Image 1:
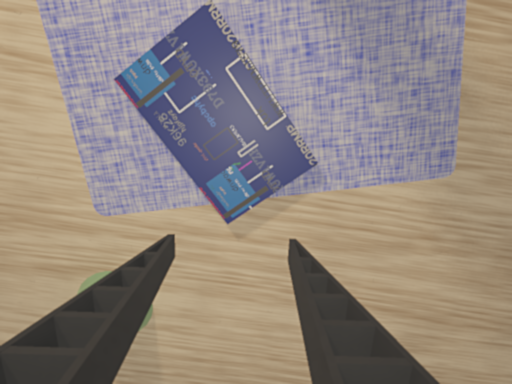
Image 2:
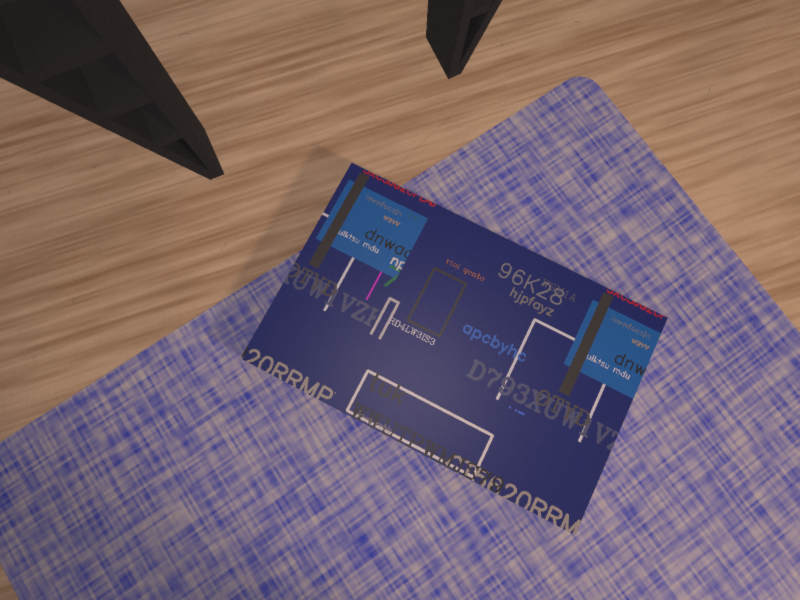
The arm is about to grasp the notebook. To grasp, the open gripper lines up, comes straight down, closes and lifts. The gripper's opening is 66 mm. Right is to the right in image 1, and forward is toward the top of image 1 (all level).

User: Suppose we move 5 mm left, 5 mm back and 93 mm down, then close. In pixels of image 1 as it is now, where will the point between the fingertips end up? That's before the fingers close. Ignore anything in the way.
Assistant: [234, 205]

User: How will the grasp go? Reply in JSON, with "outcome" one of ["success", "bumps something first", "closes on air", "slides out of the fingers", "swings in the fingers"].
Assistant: {"outcome": "closes on air"}
